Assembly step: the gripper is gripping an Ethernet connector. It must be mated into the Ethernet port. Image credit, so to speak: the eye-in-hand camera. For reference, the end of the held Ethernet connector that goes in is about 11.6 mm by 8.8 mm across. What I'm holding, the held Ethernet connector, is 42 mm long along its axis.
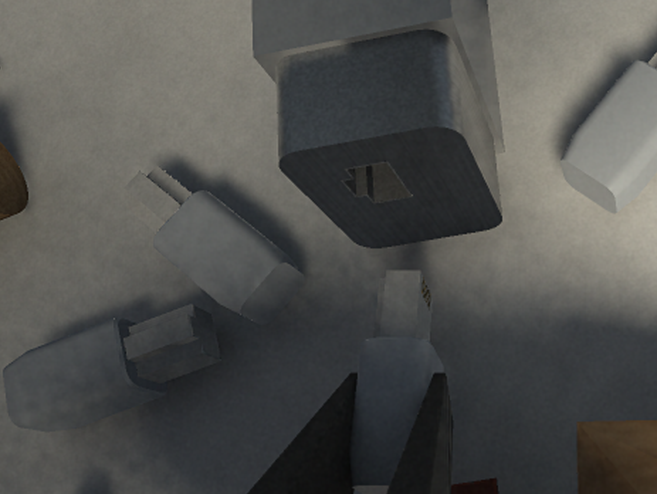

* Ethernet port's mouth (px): (380, 183)
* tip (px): (410, 283)
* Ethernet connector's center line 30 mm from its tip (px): (397, 428)
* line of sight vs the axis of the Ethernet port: 59.5°
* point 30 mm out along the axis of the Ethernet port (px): (390, 336)
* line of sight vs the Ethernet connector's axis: 63.3°
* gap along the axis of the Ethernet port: 15 mm
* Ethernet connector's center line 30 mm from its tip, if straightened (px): (422, 430)
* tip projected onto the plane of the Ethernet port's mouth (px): (405, 215)
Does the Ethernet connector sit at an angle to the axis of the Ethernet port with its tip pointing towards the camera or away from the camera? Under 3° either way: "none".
away
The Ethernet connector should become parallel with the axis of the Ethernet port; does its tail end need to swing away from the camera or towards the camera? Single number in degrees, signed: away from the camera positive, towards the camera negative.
4.1
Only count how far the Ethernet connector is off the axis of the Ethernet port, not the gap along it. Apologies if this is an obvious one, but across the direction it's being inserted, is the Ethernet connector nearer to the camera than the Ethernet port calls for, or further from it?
further
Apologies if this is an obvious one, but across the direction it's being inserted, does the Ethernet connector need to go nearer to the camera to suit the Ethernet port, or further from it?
nearer
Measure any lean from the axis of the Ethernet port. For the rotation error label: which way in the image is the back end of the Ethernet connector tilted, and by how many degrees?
Left, 8.4°
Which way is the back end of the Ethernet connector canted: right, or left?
It's canted left.
